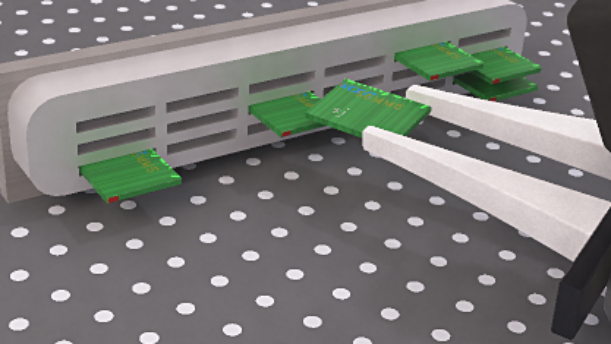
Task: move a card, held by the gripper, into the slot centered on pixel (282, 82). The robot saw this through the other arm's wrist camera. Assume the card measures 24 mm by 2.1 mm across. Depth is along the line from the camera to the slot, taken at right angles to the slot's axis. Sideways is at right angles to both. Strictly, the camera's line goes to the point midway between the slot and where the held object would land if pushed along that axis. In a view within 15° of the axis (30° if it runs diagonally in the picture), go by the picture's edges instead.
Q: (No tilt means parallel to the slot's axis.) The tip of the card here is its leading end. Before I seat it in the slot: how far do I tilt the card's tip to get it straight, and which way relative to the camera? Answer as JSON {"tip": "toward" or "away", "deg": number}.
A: {"tip": "away", "deg": 18.9}
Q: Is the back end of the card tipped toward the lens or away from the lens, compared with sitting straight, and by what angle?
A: Away from the lens, 18.9°
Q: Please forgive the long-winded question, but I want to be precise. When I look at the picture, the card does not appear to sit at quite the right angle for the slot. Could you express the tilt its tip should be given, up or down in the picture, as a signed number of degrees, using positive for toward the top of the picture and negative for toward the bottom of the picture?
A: +15.3°
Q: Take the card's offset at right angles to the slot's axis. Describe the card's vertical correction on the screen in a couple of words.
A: Move it down
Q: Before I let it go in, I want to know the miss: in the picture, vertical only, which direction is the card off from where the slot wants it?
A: Up
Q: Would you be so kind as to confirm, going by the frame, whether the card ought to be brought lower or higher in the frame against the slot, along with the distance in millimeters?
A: Lower, 4 mm
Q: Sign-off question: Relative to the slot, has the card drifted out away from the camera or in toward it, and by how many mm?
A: Out away from the camera, 5 mm
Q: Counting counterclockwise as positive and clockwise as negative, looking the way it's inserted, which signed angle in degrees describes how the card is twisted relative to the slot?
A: 7.3°
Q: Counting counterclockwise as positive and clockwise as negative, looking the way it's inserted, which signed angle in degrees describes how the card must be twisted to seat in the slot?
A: -7.3°
